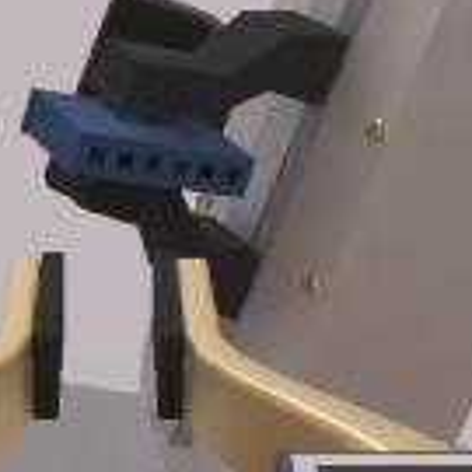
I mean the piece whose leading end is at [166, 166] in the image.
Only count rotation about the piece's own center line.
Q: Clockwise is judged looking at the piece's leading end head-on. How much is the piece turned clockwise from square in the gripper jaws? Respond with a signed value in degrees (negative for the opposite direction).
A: -4

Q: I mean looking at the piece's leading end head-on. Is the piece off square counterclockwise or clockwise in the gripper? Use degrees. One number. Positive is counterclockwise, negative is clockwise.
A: 4

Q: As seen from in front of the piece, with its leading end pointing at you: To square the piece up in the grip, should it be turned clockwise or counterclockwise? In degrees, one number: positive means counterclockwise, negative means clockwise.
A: -4
